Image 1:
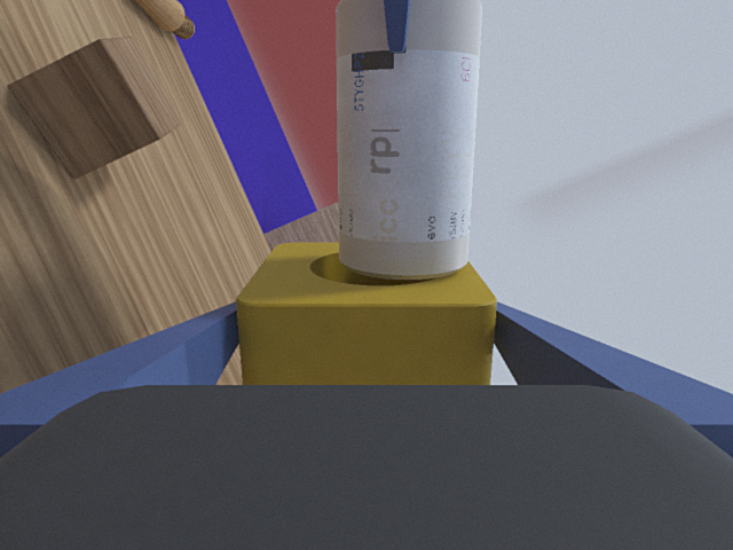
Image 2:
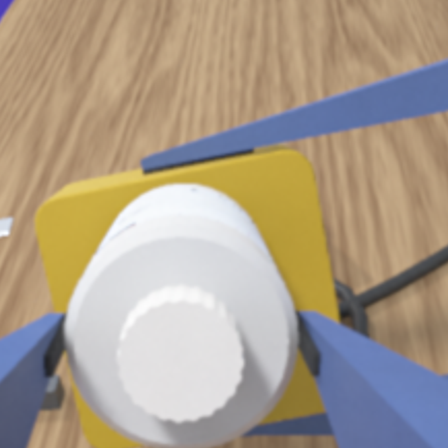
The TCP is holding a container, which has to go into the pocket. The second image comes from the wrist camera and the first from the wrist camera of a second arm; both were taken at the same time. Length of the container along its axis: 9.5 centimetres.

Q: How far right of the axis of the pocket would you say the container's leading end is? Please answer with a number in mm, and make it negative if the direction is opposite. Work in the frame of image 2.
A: 0

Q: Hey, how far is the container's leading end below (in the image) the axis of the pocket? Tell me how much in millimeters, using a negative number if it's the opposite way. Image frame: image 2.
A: -9

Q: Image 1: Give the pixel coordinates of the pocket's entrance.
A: [378, 265]

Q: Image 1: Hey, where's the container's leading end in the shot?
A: [402, 263]

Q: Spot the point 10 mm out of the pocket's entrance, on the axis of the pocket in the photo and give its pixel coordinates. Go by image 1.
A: [378, 237]

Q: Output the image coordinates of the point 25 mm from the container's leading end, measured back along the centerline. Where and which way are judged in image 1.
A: [404, 191]

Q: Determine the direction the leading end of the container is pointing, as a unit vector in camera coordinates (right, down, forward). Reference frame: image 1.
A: [0.00, 0.96, 0.27]

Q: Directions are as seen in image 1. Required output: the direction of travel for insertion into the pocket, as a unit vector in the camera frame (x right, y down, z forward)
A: [0.00, 0.96, 0.28]

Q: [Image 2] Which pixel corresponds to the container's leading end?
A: [184, 264]

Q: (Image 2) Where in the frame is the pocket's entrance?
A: [184, 294]

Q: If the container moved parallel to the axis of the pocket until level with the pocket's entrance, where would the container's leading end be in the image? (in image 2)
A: [184, 263]

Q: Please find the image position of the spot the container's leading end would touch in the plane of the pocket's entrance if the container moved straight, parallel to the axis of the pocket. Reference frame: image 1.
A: [402, 266]
